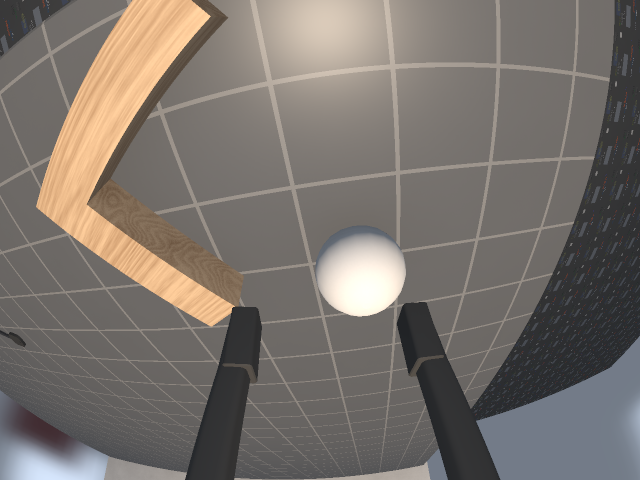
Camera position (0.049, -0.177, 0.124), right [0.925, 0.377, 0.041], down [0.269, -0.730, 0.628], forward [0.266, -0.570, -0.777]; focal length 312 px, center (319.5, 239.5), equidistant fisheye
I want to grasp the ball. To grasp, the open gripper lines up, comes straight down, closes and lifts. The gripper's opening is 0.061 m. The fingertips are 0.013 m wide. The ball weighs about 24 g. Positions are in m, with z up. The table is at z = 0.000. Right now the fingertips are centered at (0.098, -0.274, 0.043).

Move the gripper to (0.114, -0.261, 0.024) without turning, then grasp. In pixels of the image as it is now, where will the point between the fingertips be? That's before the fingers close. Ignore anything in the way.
(372, 275)

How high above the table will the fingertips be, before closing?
0.024 m

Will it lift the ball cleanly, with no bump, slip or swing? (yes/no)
yes

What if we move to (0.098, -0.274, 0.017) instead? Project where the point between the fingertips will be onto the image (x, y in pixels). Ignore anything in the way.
(327, 274)

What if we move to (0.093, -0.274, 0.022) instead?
(319, 279)

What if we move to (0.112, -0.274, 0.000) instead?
(349, 258)

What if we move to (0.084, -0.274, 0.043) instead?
(301, 310)
